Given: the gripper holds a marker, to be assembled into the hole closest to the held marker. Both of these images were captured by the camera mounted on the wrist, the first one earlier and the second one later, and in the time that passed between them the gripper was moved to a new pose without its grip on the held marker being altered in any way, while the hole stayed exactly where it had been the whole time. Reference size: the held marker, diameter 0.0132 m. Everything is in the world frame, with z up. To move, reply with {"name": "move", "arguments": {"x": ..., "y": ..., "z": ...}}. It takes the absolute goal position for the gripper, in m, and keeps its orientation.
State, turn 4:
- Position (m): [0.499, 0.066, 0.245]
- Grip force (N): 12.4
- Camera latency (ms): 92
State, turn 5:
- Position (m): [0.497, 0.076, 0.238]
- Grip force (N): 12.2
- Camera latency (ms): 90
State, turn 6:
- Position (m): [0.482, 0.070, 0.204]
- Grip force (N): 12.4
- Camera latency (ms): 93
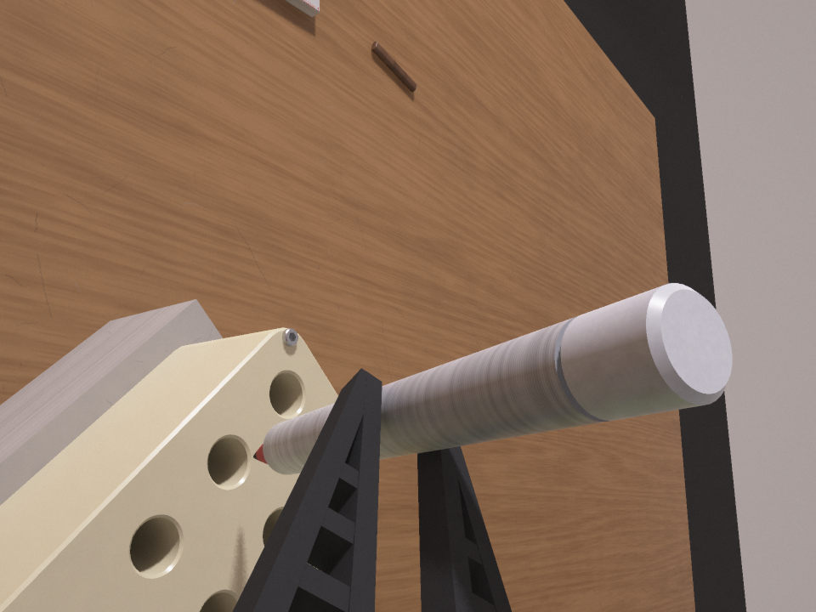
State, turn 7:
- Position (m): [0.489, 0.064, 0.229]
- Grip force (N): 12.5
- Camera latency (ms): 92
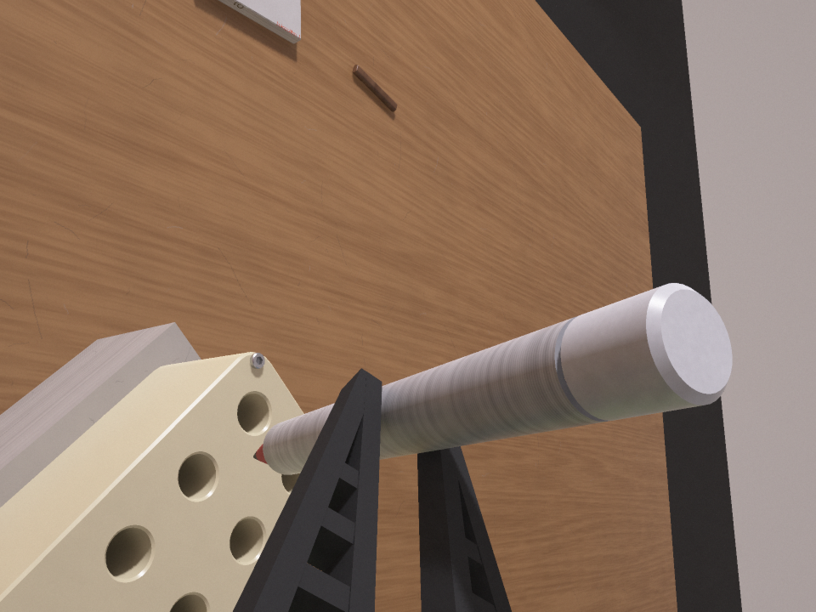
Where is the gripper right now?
[0.489, 0.064, 0.229]
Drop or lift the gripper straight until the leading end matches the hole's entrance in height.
{"name": "move", "arguments": {"x": 0.489, "y": 0.064, "z": 0.193}}
